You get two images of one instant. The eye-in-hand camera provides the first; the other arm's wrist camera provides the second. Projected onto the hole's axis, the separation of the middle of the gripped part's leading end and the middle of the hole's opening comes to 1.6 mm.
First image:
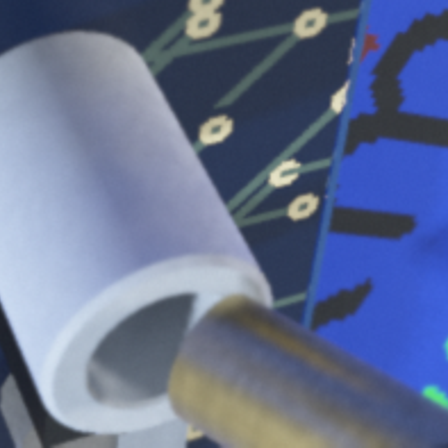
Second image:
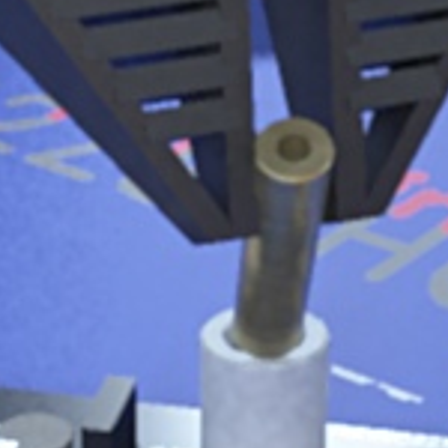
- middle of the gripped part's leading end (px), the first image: (214, 356)
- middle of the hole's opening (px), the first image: (162, 351)
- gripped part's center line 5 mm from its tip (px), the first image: (296, 404)
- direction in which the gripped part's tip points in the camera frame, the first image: [-0.80, -0.29, 0.52]
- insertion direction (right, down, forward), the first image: [-0.45, -0.54, 0.71]
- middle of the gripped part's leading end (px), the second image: (266, 330)
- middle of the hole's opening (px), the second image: (264, 333)
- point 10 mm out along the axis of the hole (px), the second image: (265, 236)
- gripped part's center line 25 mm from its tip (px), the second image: (291, 162)
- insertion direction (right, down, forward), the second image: [0.10, 0.82, 0.56]
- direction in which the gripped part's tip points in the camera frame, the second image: [0.09, 0.47, 0.88]
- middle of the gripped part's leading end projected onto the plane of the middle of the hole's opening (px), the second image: (266, 345)
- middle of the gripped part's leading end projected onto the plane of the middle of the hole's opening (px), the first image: (201, 331)

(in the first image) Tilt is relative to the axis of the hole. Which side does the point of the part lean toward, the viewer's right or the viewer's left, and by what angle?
The viewer's left, 27°
